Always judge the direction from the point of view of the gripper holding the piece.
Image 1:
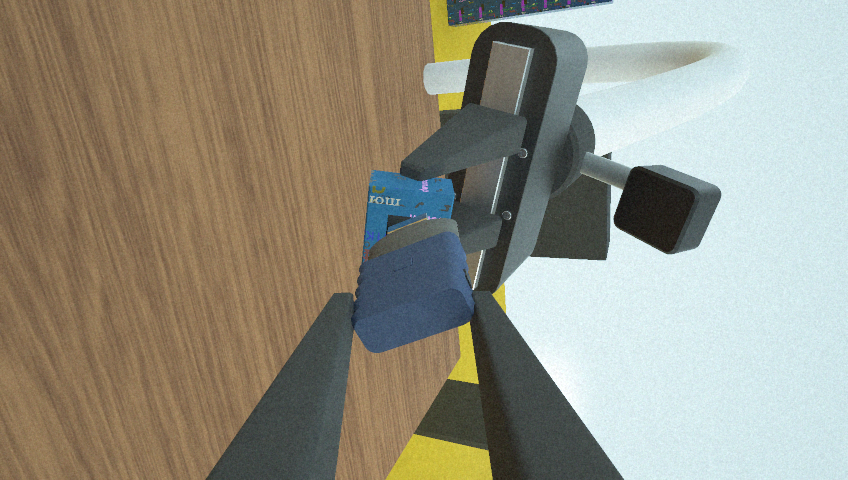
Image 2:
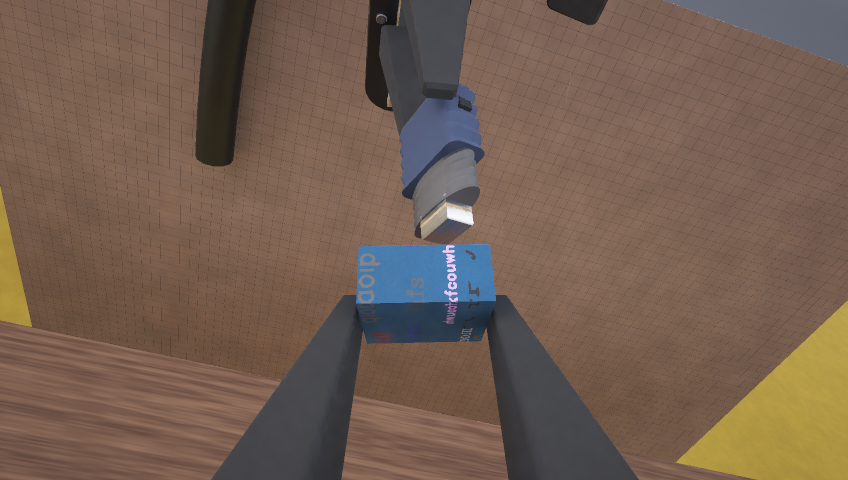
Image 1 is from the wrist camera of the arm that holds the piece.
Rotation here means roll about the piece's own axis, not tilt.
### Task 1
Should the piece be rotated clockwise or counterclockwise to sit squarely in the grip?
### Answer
clockwise
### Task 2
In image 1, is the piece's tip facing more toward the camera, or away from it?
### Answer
away
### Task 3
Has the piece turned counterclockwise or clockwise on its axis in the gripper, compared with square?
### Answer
counterclockwise
